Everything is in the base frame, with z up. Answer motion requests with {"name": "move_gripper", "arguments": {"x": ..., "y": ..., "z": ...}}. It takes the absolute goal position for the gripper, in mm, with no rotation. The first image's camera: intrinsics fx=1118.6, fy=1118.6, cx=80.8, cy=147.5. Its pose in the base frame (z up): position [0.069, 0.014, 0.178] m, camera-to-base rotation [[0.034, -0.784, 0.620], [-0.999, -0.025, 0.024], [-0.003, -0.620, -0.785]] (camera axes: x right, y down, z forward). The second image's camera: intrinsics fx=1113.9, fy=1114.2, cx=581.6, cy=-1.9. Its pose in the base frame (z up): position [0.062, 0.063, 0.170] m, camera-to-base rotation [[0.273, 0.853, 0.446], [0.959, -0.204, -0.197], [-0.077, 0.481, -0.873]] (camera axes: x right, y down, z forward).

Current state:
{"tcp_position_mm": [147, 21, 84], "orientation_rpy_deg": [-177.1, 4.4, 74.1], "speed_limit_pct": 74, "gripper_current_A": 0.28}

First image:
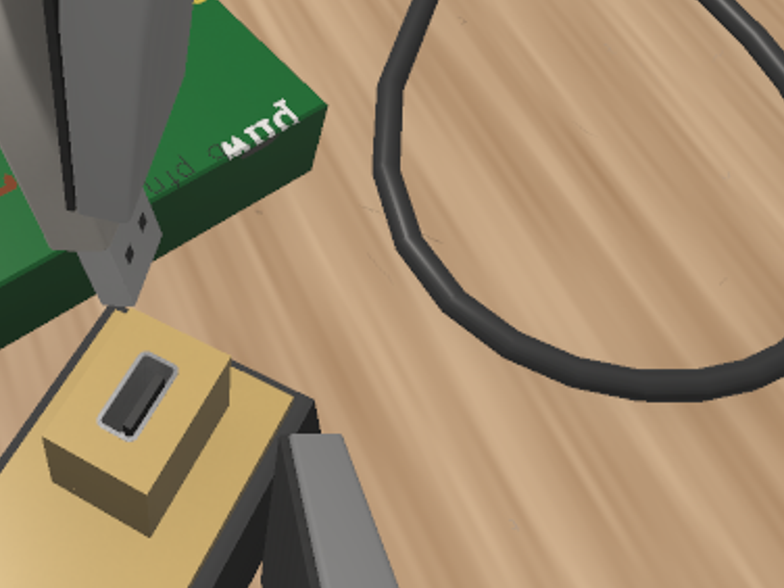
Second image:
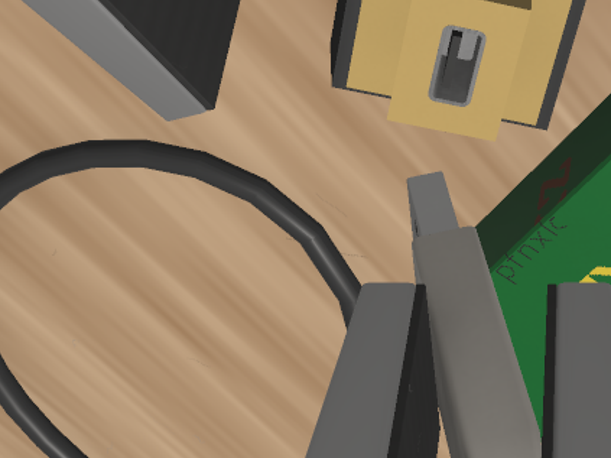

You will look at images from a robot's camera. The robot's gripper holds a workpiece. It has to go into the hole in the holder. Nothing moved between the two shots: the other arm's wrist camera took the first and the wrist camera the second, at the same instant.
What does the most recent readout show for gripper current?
0.28 A
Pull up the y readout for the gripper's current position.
21 mm
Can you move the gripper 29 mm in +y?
{"name": "move_gripper", "arguments": {"x": 147, "y": 50, "z": 84}}
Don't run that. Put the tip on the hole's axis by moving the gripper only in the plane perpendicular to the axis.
{"name": "move_gripper", "arguments": {"x": 148, "y": 22, "z": 84}}
